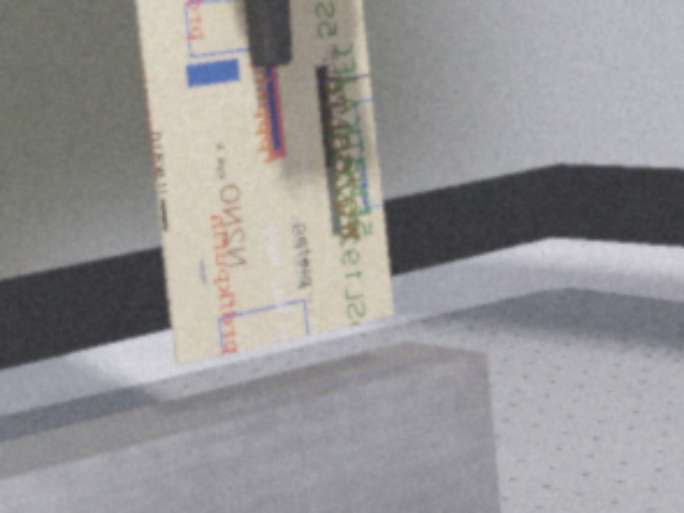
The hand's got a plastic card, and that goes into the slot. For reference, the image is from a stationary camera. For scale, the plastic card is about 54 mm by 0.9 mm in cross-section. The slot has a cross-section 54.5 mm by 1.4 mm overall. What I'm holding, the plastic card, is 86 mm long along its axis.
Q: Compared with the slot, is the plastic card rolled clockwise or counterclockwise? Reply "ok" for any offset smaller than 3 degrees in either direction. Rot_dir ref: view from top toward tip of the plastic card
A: ok
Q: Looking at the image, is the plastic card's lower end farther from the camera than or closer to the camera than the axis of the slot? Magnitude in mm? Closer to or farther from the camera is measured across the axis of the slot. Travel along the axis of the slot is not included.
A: Can't tell exactly from this view: somewhere between 5.0 mm closer and 5.0 mm farther. I'd look again from closer, or from another side.
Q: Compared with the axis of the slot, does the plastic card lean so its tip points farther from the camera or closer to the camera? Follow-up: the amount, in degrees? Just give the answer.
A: 1 degree closer
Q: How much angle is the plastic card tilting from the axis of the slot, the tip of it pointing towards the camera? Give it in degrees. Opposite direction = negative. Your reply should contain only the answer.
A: 1
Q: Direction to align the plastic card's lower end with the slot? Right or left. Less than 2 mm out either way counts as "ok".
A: right
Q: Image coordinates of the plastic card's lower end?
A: (288, 340)
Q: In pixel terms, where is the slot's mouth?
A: (329, 384)
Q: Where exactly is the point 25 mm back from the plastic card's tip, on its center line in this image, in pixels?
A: (276, 219)
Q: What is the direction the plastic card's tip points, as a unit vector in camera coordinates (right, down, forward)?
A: [0.10, 0.99, 0.07]
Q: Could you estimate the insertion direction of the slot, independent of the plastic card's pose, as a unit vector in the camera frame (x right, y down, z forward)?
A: [0.08, 0.99, 0.10]
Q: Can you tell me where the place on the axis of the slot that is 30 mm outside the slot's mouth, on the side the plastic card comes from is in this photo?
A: (315, 241)
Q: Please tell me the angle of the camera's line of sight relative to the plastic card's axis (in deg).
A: 81
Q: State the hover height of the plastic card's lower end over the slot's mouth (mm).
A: 10.6
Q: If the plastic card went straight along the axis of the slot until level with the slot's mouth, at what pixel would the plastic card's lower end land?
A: (293, 390)
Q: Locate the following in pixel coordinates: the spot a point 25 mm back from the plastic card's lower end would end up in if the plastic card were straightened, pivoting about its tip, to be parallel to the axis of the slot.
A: (277, 219)
